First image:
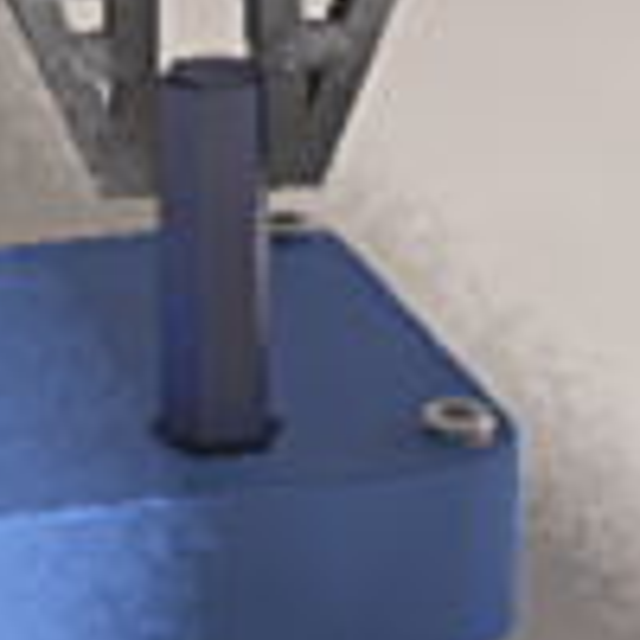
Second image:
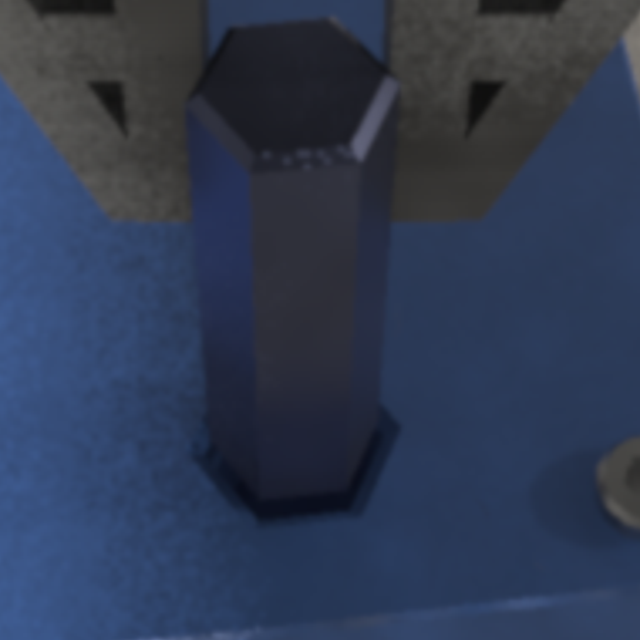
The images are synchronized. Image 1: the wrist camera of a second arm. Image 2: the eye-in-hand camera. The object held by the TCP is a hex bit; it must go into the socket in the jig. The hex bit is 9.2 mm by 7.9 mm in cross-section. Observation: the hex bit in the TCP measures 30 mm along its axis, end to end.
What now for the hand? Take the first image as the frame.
It's lined up and straight, so push it straight in.
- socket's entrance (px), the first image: [215, 429]
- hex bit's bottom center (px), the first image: [214, 426]
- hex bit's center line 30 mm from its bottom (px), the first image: [212, 69]
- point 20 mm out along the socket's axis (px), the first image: [214, 194]
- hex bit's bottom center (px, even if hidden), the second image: [293, 434]
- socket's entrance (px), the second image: [294, 438]
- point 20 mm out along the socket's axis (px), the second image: [294, 228]
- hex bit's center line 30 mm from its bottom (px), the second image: [293, 86]
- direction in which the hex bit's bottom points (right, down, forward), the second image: [0.00, 0.56, 0.83]
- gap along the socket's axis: 0.2 mm
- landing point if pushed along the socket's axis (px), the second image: [293, 435]
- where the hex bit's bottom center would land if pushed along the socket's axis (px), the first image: [215, 428]
